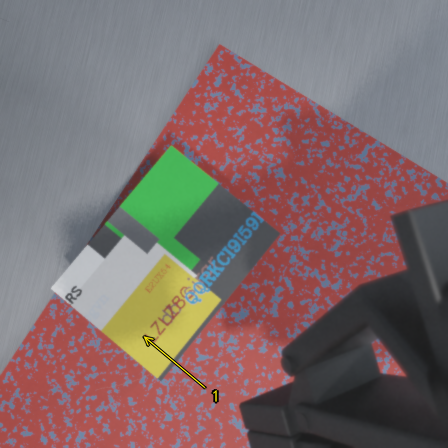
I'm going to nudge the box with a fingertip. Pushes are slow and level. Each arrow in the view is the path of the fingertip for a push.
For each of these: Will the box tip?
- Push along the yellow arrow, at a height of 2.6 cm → No
